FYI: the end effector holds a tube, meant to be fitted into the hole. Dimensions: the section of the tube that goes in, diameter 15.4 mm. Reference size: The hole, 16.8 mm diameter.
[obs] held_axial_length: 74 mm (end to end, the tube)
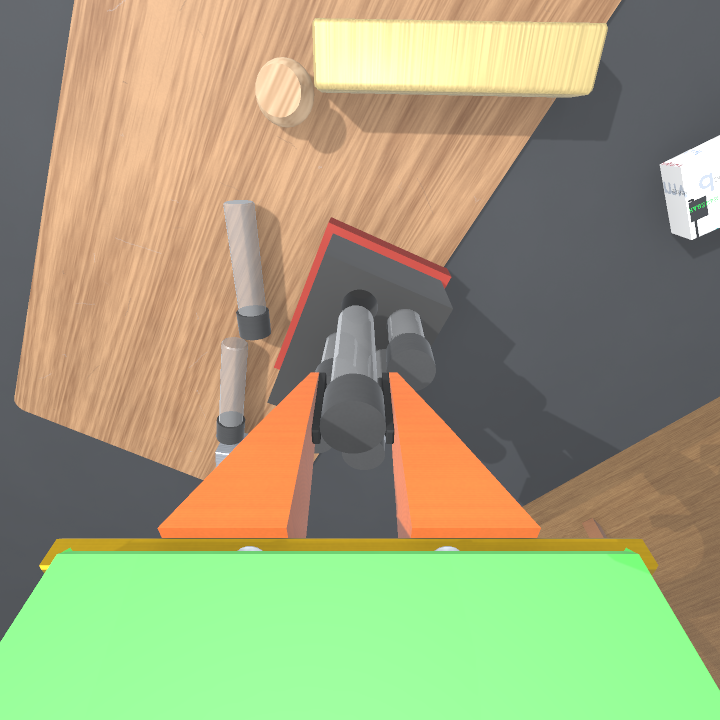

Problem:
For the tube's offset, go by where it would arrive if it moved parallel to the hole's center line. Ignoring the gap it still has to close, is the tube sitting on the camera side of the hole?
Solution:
No
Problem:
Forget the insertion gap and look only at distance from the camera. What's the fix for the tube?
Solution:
Move it toward the camera.
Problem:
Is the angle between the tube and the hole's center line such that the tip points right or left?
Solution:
Left
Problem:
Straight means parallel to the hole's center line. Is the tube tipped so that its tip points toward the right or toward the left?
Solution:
Its tip points toward the left.
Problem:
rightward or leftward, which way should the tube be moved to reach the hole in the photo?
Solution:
rightward
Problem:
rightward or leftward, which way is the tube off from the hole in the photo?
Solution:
leftward
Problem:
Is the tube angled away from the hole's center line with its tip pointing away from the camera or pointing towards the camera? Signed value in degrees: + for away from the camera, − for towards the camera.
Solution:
0
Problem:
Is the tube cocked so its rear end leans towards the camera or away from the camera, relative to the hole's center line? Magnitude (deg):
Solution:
0 degrees
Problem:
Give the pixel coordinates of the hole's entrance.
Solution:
[359, 307]
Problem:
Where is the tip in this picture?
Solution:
[355, 321]
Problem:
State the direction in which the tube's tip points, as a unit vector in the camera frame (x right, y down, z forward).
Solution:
[0.00, -0.49, 0.87]
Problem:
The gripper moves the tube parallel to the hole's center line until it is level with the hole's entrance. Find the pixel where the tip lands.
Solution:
[356, 311]
